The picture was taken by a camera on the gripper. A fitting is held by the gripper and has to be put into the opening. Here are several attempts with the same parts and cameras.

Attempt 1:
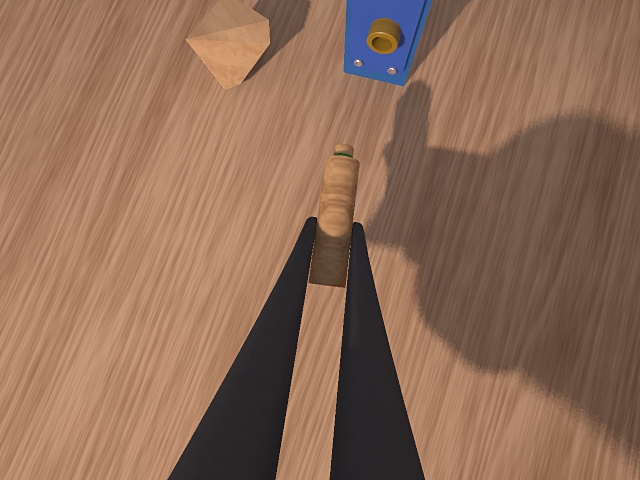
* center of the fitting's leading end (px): [344, 147]

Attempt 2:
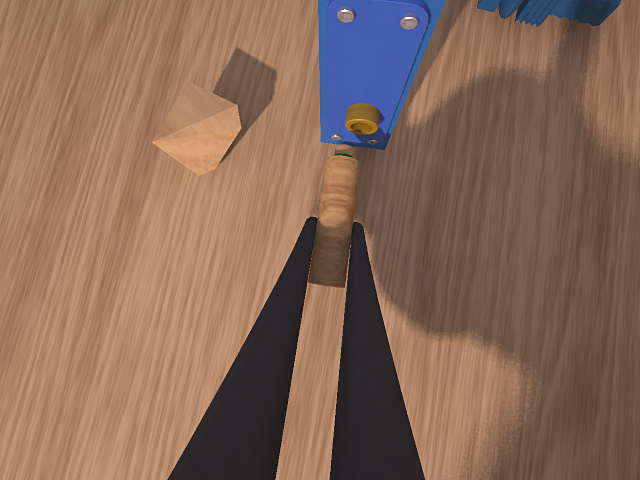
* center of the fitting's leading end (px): [344, 148]

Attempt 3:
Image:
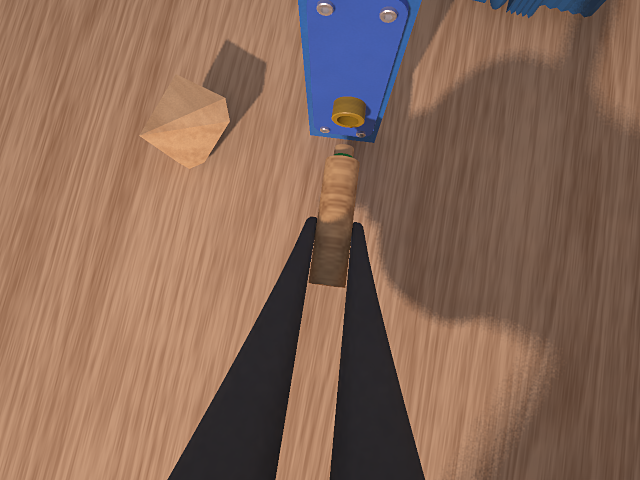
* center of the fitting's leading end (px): [344, 147]

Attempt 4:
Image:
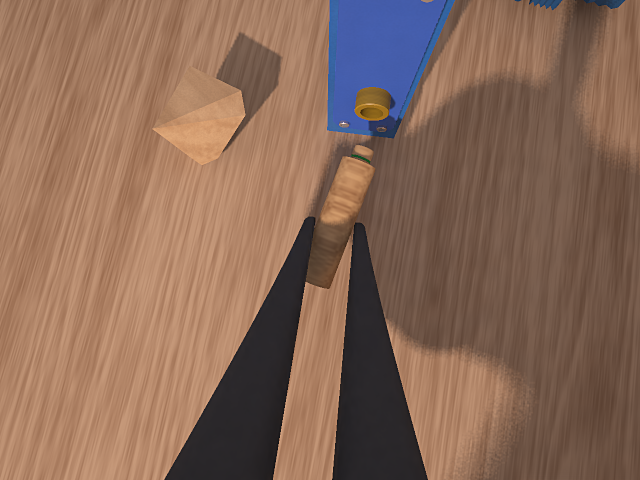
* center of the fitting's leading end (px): [364, 148]

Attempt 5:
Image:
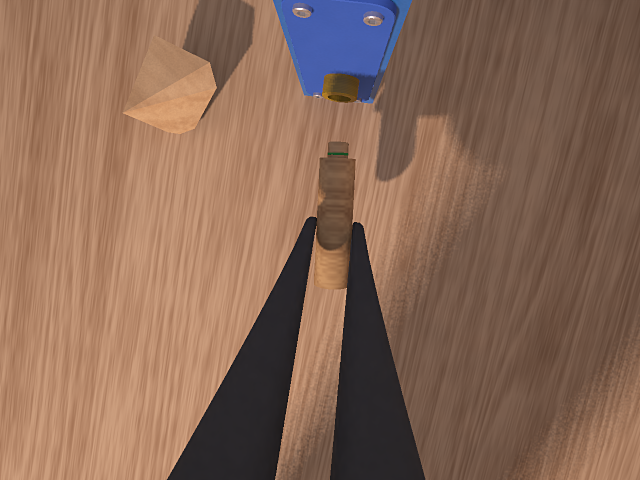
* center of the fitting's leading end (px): [338, 142]

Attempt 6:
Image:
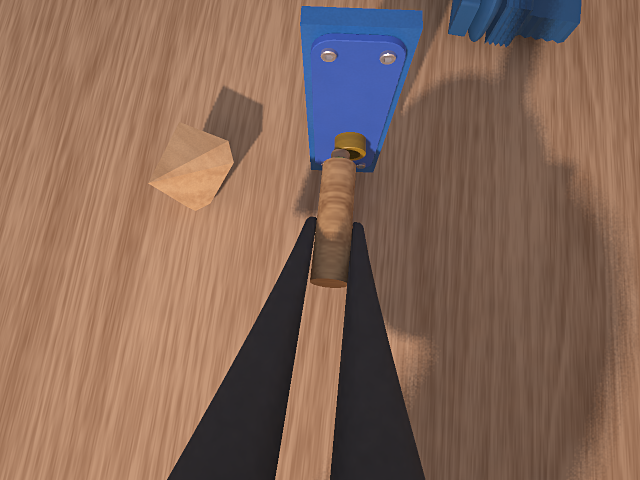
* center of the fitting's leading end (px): [340, 153]

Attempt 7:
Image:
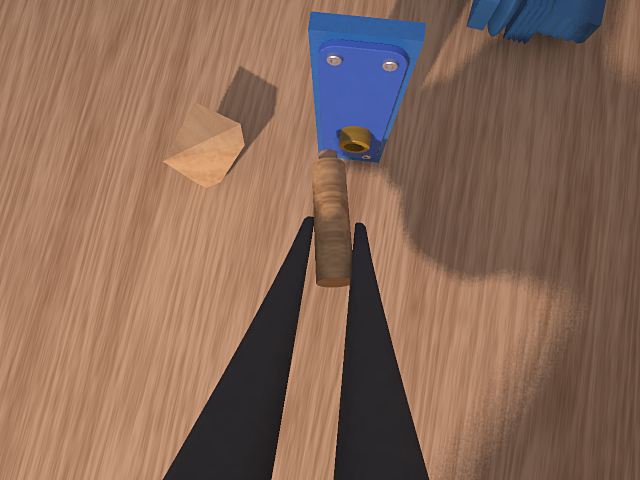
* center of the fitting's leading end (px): [327, 154]

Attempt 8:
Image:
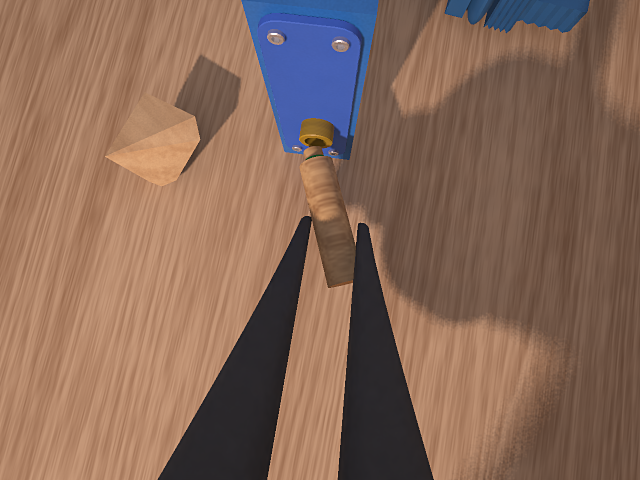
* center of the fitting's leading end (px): [312, 150]
